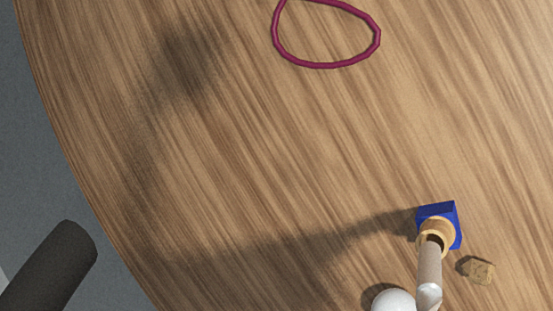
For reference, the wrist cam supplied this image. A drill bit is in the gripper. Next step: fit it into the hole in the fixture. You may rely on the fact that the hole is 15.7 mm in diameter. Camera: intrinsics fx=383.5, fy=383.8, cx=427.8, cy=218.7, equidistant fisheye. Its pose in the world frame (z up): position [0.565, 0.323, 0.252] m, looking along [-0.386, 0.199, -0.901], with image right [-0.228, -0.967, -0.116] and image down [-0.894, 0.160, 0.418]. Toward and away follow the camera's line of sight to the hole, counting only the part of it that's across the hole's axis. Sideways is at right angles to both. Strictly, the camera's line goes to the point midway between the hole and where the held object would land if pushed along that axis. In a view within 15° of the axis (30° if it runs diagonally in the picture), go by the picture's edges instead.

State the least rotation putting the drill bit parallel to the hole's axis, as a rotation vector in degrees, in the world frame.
[-5, 13, 1]
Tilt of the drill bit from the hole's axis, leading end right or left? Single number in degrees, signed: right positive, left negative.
-12
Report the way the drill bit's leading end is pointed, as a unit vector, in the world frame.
[0.05, 0.09, -0.99]
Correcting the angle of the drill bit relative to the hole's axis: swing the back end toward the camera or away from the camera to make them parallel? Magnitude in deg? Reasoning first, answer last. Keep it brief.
Leading end at (429, 249)
50 mm back along its center line: (428, 305)
If it were straight, that would be at (413, 286)
The difference has a component of 12.7 px away from the camera
At about 1.92 px/mm, that's 12.7 / 1.92 = 6.6 mm
Its back end leans asin(6.6 / 50) = 8° that way, so its leading end points toward the camera
Answer: 8° toward
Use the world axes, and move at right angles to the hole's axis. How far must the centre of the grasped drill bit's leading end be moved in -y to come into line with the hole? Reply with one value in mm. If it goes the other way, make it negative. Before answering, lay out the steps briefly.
Move right ≈ 0.1 mm, along [-0.56, -0.82, 0.10]
Move away from the camera ≈ 2.3 mm, along [-0.81, 0.57, 0.14]
y: 0.1 × -0.82 + 2.3 × 0.57 = 1.2 mm
Answer: -1.2
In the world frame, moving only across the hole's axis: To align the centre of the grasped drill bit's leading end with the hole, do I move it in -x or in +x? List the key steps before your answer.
Move right ≈ 0.1 mm, along [-0.56, -0.82, 0.10]
Move away from the camera ≈ 2.3 mm, along [-0.81, 0.57, 0.14]
x: 0.1 × -0.56 + 2.3 × -0.81 = -1.9 mm
Answer: -x
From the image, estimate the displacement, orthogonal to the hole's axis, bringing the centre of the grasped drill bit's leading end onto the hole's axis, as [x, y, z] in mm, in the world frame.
[-1.9, 1.3, 0.3]
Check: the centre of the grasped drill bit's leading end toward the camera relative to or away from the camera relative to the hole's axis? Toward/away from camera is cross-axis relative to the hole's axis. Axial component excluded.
toward
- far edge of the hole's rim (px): (426, 256)
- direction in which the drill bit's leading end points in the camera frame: [0.01, -0.45, 0.89]
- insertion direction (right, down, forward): [0.15, -0.25, 0.95]
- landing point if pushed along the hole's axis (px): (433, 242)
